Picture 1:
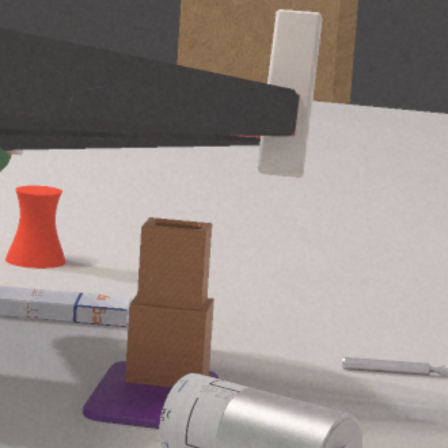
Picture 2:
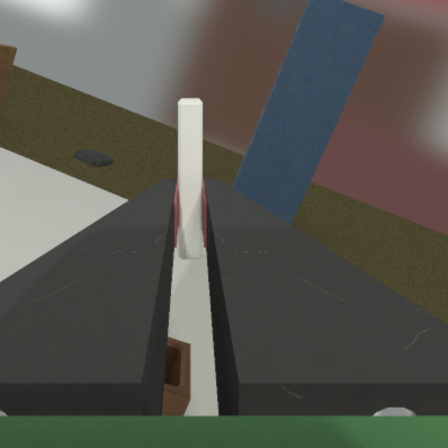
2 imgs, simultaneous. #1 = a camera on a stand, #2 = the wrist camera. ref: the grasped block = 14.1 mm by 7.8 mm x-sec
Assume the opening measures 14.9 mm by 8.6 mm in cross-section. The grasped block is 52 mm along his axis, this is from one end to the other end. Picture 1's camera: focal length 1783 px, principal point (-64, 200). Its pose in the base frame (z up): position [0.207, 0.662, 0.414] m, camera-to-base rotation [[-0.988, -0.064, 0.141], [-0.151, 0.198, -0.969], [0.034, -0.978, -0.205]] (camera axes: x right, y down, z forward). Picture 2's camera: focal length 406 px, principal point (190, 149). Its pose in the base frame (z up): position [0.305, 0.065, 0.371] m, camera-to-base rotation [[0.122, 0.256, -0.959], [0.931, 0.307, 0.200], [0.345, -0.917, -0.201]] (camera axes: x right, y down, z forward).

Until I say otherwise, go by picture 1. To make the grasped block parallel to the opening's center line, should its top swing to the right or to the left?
left

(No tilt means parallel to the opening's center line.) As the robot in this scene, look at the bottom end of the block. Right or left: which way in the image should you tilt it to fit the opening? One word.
right

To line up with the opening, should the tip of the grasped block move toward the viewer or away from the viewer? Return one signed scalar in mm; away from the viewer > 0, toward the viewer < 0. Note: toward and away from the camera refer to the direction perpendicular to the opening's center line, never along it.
+3

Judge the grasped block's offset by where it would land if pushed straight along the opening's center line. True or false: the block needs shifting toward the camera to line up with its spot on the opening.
False

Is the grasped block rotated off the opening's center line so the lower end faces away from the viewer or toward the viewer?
toward

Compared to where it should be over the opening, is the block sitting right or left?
right

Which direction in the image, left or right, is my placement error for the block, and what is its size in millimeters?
Right, 31 mm

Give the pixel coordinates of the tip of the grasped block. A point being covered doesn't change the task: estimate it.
(279, 174)

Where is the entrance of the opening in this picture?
(177, 224)

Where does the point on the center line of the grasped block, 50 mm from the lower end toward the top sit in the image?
(299, 19)

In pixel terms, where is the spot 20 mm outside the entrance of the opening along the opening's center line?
(181, 162)

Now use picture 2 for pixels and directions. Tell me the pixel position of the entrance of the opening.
(167, 360)

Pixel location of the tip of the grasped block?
(190, 250)

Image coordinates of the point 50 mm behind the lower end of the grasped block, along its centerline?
(190, 106)

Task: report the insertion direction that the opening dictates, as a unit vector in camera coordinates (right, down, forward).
[-0.35, 0.92, 0.20]

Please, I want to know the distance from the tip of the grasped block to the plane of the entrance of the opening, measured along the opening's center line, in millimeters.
19 mm

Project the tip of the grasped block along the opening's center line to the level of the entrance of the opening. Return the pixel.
(171, 297)

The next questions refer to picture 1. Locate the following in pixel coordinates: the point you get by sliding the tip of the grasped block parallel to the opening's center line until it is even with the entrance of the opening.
(275, 233)

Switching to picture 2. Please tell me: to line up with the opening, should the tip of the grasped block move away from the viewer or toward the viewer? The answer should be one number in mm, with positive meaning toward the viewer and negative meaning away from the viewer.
+31
